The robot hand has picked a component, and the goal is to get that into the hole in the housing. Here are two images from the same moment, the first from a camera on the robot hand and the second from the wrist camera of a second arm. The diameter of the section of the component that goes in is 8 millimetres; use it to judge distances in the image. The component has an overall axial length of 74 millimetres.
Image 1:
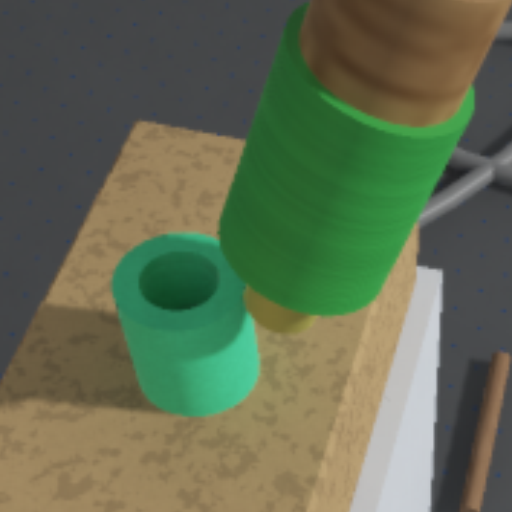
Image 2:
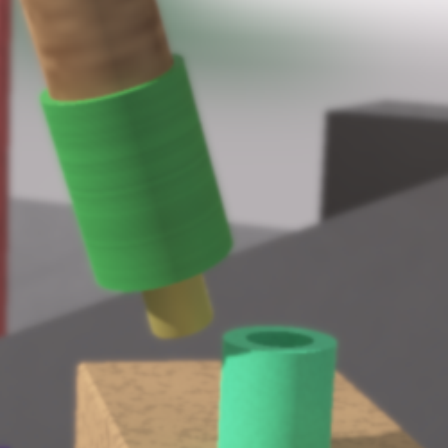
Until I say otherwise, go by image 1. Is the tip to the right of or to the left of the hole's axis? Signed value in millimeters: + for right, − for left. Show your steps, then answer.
Tip at (279, 306), hole at (179, 280)
Gap along the axis ≈ 1.5 mm
Pushed straight in, it lands at (280, 315)
Its miss has a component of 93.6 px right
Scale that way ≈ 9.41 px/mm
Offset = 93.6 / 9.41 = 9.9 mm
So: 9.9
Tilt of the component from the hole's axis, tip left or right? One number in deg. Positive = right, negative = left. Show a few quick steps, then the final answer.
Tip at (279, 306)
30 mm back along its center line: (372, 88)
If it were straight, that would be at (251, 78)
The difference has a component of 119.6 px right
At about 11.5 px/mm, that's 119.6 / 11.5 = 10.4 mm
Its upper end leans asin(10.4 / 30) = 20° that way, so its tip points left
So: -20
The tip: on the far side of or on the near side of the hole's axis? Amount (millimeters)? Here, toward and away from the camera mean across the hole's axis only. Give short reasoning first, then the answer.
Image 1: tip at (279, 306), hole at (179, 280)
Image 2: tip at (183, 324), hole at (279, 339)
Let g be the gap along the axis, d the offset away from image 1's camera, and s the offset to the right in image 1
s ≈ 10.0 mm
In image 1 it looks -4.5 mm out along the axis: 0.67 g + 0.74 d - 0.04 s = -4.5
In image 2 it looks 1.2 mm out along the axis: 0.97 g - 0.18 d - 0.15 s = 1.2
Solving: g = 1.5 mm, d = -6.9 mm
So: near side, 6.9 mm
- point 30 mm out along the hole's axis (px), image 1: (127, 51)
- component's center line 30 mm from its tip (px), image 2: (117, 98)
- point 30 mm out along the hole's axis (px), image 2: (292, 99)
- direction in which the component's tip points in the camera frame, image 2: [0.23, 0.89, 0.39]
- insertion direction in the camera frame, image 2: [-0.05, 0.98, 0.20]
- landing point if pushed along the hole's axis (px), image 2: (183, 335)
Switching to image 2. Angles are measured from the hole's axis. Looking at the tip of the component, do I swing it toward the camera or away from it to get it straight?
Toward
